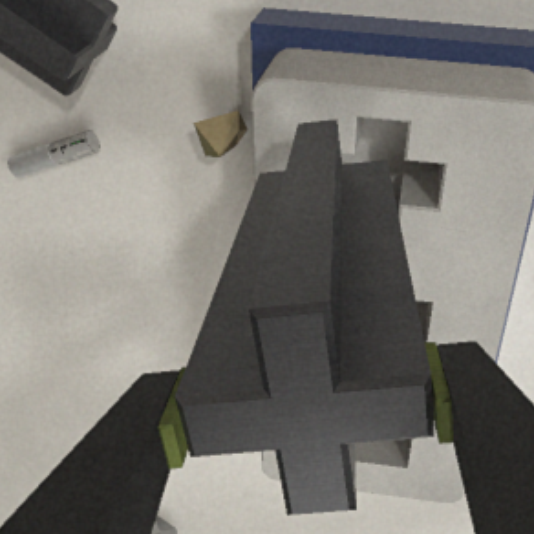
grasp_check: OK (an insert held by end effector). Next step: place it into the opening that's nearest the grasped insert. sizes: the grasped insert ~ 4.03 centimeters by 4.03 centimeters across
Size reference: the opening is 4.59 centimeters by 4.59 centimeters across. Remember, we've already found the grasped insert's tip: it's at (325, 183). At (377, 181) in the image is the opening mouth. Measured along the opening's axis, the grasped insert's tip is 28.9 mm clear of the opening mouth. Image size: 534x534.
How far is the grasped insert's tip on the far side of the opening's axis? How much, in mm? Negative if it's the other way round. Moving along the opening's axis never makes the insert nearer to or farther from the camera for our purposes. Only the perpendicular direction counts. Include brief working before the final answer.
Tip at (325, 183), opening at (377, 181)
Gap along the axis ≈ 28.9 mm
Pushed straight in, it lands at (337, 146)
Its miss has a component of 23.4 px towards the camera
Scale that way ≈ 2.58 px/mm
Offset = 23.4 / 2.58 = 9.1 mm
Final answer: -9.1
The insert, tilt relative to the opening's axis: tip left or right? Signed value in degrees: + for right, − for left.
-5
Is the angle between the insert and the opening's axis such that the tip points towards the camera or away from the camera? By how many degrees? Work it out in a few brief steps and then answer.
Tip at (325, 183)
50 mm back along its center line: (320, 241)
If it were straight, that would be at (298, 269)
The difference has a component of 30.3 px towards the camera
At about 3.22 px/mm, that's 30.3 / 3.22 = 9.4 mm
Its back end leans asin(9.4 / 50) = 11° that way, so its tip points away from the camera
Final answer: away, 11°
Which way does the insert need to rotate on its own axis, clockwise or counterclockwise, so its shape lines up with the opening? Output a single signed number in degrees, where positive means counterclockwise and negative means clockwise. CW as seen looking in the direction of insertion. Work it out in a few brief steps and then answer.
Across its tip, its midline runs from (266, 189) to (384, 177)
Matched to the opening, that would run from (266, 180) to (384, 187)
So it's rolled about 10° counterclockwise
Final answer: -10
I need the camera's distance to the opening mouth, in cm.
25.9 cm
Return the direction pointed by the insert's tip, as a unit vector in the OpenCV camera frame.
[0.00, -0.45, 0.90]
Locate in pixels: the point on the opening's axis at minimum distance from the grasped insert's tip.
(369, 220)
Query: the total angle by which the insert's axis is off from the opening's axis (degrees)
12°
